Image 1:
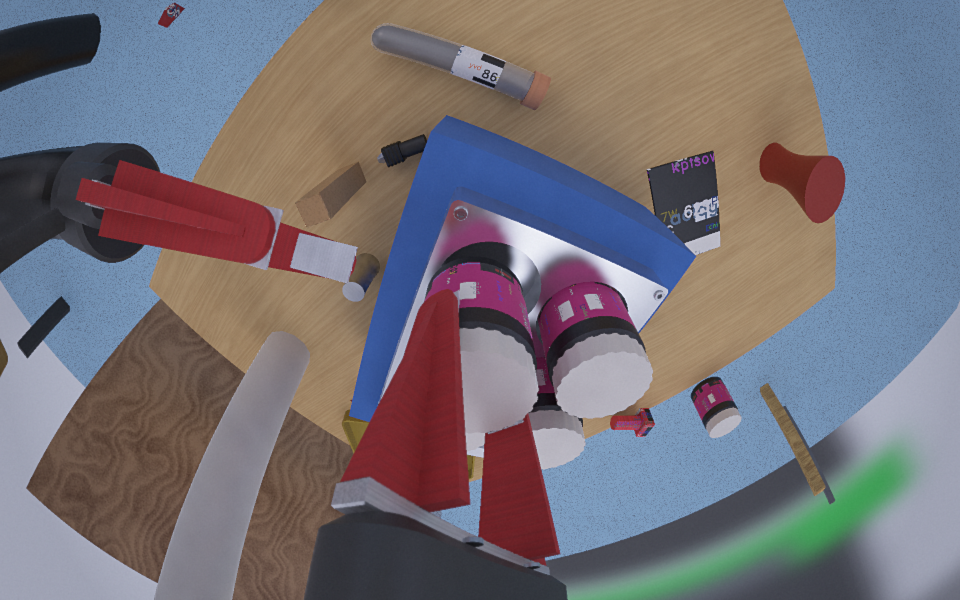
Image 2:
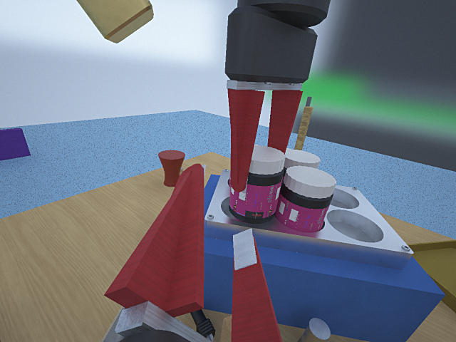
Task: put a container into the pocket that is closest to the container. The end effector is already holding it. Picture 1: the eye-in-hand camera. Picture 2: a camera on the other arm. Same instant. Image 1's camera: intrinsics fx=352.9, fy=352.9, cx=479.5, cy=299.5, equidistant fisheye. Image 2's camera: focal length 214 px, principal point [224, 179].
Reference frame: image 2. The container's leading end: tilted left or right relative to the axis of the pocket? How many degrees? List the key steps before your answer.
Leading end at [251, 210]
50 mm back along its center line: [257, 168]
If it were straight, that would be at [258, 168]
The difference has a component of 1.3 px left
At about 1.02 px/mm, that's 1.3 / 1.02 = 1.3 mm
Its rear end leans asin(1.3 / 50) = 1° that way, so its leading end points right
=> right, 1°
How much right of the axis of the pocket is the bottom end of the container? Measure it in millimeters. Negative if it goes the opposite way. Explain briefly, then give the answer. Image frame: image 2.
Leading end at [251, 210], pocket at [245, 207]
Gap along the axis ≈ 0.7 mm
Pushed straight in, it lands at [251, 210]
Its miss has a component of 6.6 px right
Scale that way ≈ 0.91 px/mm
Offset = 6.6 / 0.91 = 7.3 mm
=> 7.3
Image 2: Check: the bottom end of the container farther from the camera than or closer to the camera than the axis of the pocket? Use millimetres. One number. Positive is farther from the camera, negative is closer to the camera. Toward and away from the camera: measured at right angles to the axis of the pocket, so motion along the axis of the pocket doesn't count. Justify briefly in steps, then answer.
Image 2: leading end at [251, 210], pocket at [245, 207]
Image 1: leading end at [474, 297], pocket at [488, 289]
Let g be the gap along the axis, d the offset away from image 2's camera, and s the offset to the right in image 2
s ≈ 7.2 mm
In image 2 it looks -1.9 mm out along the axis: 0.84 g + 0.55 d - 0.01 s = -1.9
In image 1 it looks -7.2 mm across the axis (right is positive): 0.88 d - 0.47 s = -7.2
Solving: g = 0.7 mm, d = -4.3 mm
=> -4.3
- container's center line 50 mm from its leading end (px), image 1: [474, 366]
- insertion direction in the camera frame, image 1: [0.00, -0.58, 0.82]
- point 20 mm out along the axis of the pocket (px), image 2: [247, 192]
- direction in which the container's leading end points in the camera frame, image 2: [-0.07, 0.89, 0.44]
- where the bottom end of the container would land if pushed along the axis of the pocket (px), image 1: [474, 297]
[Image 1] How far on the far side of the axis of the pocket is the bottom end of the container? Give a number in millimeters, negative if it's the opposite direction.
4.6
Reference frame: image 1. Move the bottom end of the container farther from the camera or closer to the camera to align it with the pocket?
closer
